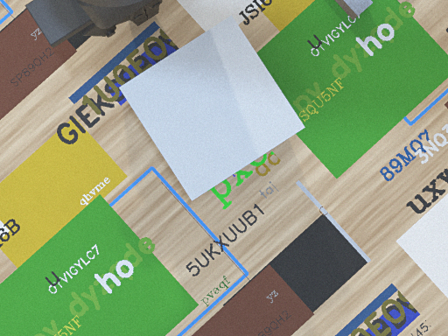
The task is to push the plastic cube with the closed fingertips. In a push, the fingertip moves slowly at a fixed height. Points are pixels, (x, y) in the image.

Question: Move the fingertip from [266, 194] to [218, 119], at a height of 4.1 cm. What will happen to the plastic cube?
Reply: It slides along with almost no turn.
